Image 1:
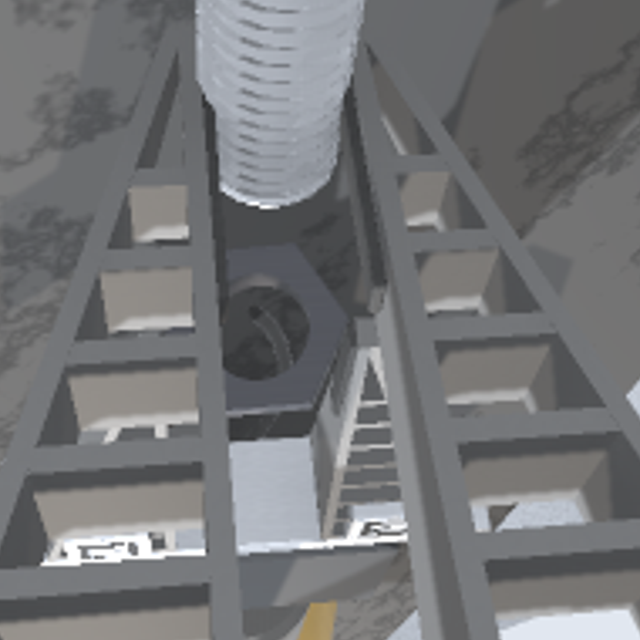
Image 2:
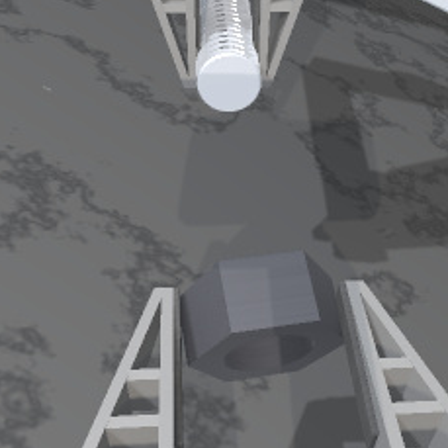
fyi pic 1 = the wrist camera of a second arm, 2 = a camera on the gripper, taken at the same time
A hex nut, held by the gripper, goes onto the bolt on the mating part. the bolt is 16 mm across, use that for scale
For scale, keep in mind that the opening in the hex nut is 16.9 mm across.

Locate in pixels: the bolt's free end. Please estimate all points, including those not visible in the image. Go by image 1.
[268, 149]
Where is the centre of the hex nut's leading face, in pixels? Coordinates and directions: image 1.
[256, 326]
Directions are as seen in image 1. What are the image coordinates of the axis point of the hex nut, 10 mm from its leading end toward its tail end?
[260, 333]
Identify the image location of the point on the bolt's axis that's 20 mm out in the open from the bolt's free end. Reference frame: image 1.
[261, 233]
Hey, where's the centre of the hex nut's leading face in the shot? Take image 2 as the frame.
[255, 286]
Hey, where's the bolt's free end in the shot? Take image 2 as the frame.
[229, 84]
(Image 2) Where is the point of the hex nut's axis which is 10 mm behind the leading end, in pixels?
[265, 335]
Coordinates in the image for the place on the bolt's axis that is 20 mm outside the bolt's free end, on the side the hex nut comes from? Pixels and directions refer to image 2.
[234, 134]
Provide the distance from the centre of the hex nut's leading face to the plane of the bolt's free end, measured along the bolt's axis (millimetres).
61
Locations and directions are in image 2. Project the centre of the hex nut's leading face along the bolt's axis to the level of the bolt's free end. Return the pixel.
[234, 103]
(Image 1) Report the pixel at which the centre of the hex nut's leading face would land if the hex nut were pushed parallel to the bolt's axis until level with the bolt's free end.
[275, 110]
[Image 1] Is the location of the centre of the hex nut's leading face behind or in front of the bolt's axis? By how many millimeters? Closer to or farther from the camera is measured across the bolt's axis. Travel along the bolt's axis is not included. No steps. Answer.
5 mm behind
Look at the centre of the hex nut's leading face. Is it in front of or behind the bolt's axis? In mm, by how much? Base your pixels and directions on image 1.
5 mm behind
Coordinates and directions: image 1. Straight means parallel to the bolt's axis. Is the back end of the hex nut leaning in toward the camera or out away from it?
away
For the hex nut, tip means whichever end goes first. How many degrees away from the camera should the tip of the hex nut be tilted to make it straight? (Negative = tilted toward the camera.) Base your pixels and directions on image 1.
18°
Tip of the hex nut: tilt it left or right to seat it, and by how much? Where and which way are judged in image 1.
Right by 4°
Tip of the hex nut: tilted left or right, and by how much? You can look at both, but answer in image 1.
Left by 4°
